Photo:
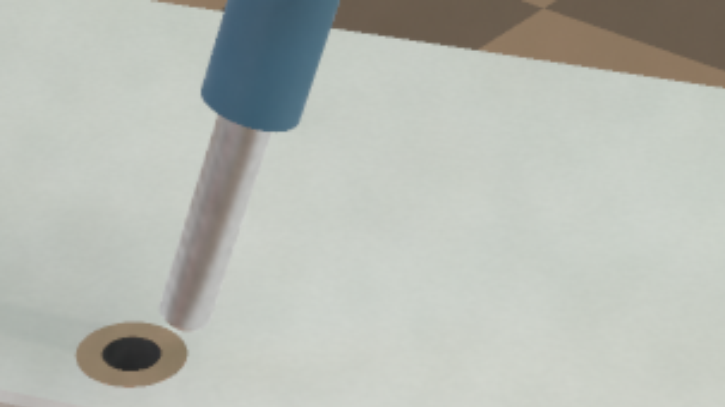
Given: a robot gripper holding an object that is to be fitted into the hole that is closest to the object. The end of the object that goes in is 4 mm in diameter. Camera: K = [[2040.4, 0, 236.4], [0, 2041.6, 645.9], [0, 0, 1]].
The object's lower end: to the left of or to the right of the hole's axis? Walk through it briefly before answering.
Tip at x=182, y=321, hole at x=131, y=354
Gap along the axis ≈ 3.2 mm
Pushed straight in, it lands at x=183, y=356
Its miss has a component of 51.4 px to the right
Scale that way ≈ 13.14 px/mm
Offset = 51.4 / 13.14 = 3.9 mm
So: Right
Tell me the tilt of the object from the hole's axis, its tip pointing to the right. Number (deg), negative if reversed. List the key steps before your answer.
Tip at x=182, y=321
20 mm back along its center line: x=258, y=79
If it were straight, that would be at x=176, y=75
The difference has a component of 82.9 px to the right
At about 14.56 px/mm, that's 82.9 / 14.56 = 5.7 mm
Its tail end leans asin(5.7 / 20) = 17° that way, so its tip points to the left
So: -17
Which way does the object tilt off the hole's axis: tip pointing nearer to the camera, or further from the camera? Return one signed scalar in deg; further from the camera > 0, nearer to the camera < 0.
-2
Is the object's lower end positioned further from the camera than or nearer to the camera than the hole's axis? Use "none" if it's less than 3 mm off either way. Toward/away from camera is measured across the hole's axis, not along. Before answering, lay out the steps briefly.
Tip at x=182, y=321, hole at x=131, y=354
Gap along the axis ≈ 3.2 mm
Pushed straight in, it lands at x=183, y=356
Its miss has a component of 3.5 px nearer to the camera
Scale that way ≈ 7.62 px/mm
Offset = 3.5 / 7.62 = 0.5 mm
So: none
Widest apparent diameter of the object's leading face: 37 px
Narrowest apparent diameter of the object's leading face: 19 px
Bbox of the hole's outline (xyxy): [101, 337, 161, 371]
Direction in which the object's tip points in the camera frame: [-0.28, 0.74, 0.62]
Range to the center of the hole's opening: 15.7 cm
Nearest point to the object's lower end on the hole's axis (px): x=130, y=319
